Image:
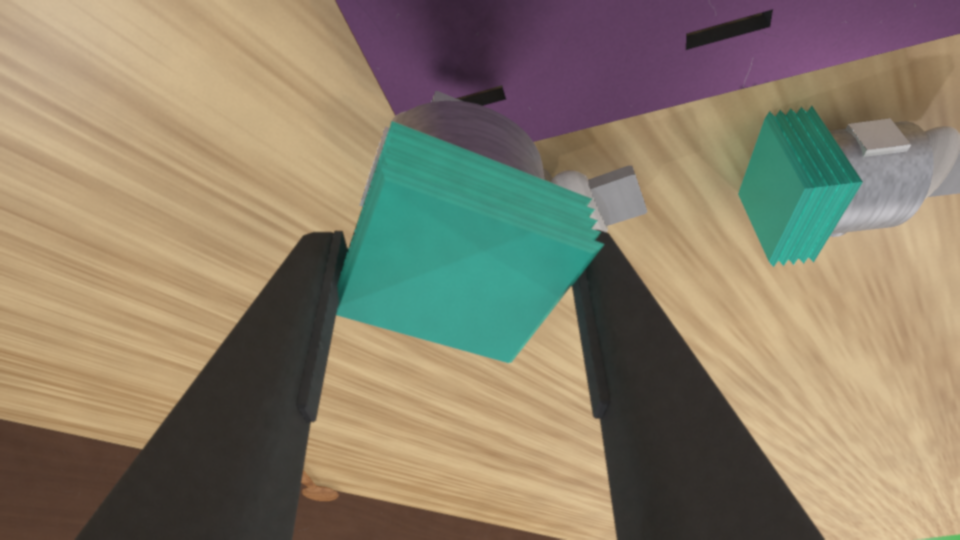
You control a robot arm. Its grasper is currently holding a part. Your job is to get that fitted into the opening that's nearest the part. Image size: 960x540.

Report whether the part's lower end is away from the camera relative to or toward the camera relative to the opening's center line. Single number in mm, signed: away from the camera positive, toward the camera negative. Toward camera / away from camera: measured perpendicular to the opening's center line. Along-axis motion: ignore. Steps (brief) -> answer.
Tip at [467, 111], opening at [469, 102]
Gap along the axis ≈ 5.8 mm
Pushed straight in, it lands at [467, 95]
Its miss has a component of 6.2 px toward the camera
Scale that way ≈ 3.73 px/mm
Offset = 6.2 / 3.73 = 1.7 mm
Answer: -1.7
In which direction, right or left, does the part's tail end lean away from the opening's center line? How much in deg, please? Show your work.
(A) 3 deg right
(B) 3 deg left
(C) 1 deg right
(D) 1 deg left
Tip at [467, 111]
50 mm back along its center line: [458, 262]
If it were straight, that would be at [473, 300]
The difference has a component of 13.7 px left
At about 6.31 px/mm, that's 13.7 / 6.31 = 2.2 mm
Its tail end leans asin(2.2 / 50) = 3° that way, so its tip points right
Answer: B
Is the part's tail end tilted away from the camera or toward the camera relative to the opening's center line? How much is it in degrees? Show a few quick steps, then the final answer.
If it were straight, the part would be seen about 37° from end-on
It's seen about 26° from end-on
Its tail end leans 37 - 26 = 11° toward the camera, so its tip points away from the camera
Answer: toward, 11 deg
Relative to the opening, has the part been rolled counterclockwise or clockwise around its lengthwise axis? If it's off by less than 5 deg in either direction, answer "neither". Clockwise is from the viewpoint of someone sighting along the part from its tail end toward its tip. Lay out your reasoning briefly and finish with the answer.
Across its tip, its midline runs from [434, 98] to [500, 124]
Matched to the opening, that would run from [434, 121] to [502, 102]
So it's rolled about 40° clockwise
Answer: clockwise
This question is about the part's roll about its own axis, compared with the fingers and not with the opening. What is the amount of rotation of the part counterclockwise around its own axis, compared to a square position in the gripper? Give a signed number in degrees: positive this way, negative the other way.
-23
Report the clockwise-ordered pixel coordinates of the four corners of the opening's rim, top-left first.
[431, 104], [502, 84], [506, 99], [437, 118]
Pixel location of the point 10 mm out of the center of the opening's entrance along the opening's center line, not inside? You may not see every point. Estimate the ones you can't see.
[470, 130]
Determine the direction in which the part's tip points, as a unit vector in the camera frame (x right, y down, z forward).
[0.01, -0.68, 0.73]
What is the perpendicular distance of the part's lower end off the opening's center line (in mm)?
1.7 mm
